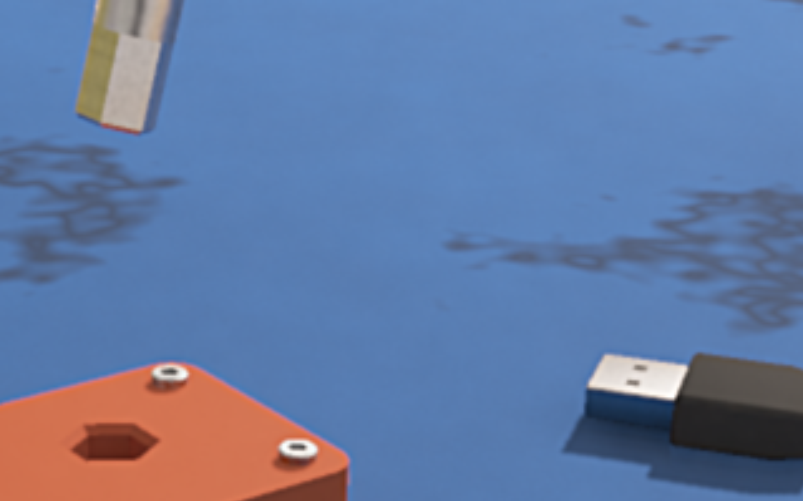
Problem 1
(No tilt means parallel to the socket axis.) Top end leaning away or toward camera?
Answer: away
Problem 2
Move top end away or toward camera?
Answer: toward
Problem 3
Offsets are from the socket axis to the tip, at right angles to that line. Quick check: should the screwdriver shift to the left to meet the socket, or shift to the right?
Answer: It should shift to the left.
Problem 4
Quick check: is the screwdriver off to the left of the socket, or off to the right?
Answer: It's off to the right.
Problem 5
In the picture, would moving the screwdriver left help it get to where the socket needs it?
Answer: Yes
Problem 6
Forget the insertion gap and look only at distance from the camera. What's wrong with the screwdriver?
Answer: Too close to the camera.
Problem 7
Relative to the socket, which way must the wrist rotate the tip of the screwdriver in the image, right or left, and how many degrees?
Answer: Right, 13.3 degrees
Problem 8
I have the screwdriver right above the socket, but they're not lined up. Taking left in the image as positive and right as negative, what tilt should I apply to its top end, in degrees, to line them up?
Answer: 13.3°
